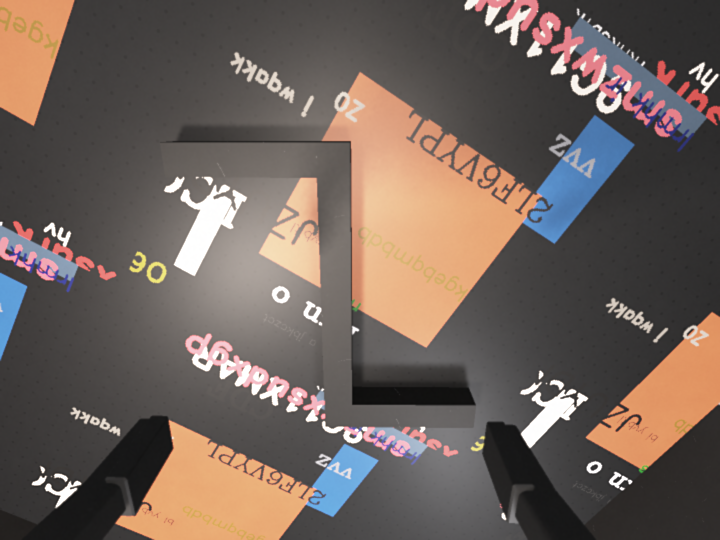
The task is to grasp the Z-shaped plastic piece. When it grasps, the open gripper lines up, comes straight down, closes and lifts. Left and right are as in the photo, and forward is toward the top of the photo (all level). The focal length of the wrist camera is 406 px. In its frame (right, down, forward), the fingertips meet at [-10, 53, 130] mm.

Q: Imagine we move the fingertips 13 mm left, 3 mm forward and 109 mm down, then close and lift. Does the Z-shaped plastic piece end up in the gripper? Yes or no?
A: Yes
